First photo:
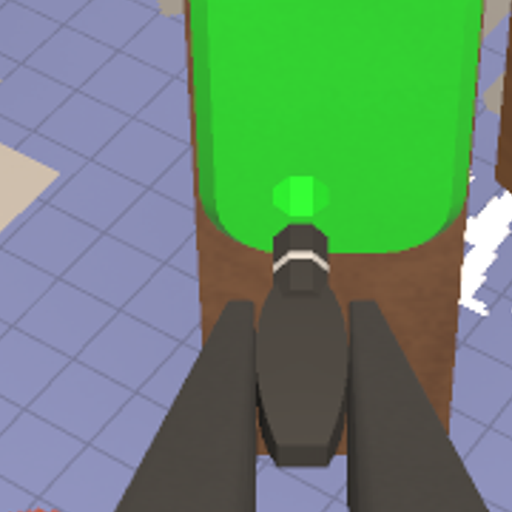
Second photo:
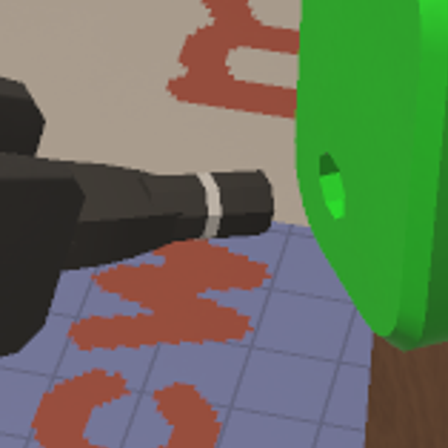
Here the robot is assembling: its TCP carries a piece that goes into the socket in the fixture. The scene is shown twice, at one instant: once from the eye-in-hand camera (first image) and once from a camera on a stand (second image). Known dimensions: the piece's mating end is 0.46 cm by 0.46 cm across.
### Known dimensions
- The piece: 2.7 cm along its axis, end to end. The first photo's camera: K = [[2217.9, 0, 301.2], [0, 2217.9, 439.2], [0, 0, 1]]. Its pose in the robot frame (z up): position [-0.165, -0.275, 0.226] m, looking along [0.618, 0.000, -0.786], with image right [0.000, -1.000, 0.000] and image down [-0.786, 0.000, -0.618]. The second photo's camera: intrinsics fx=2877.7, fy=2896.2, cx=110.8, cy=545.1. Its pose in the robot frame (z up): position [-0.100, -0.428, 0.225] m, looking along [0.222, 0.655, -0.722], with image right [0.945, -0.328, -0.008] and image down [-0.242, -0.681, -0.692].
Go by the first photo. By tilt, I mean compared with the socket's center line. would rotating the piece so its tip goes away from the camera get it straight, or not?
no

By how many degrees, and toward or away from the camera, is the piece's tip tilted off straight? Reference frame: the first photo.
12 degrees, away from the camera.

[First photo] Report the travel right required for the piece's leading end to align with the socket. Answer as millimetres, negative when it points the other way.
0.0
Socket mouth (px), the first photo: (300, 196)
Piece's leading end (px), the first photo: (300, 244)
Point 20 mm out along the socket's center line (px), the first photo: (300, 375)
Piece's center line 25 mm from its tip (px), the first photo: (302, 435)
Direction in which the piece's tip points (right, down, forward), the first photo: [0.00, -0.64, 0.76]
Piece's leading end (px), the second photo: (261, 202)
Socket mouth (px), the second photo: (331, 185)
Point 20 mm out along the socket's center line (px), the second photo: (76, 245)
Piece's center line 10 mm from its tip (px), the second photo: (136, 210)
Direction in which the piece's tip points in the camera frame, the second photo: [0.93, -0.10, 0.37]
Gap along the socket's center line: 5.6 mm
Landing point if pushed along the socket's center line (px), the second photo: (331, 186)
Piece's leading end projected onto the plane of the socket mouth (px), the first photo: (300, 196)

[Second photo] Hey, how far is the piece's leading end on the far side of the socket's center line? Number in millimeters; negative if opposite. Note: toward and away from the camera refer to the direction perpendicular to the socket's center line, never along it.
0.0

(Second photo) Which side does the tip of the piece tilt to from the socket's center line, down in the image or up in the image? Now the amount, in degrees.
Down, 9°
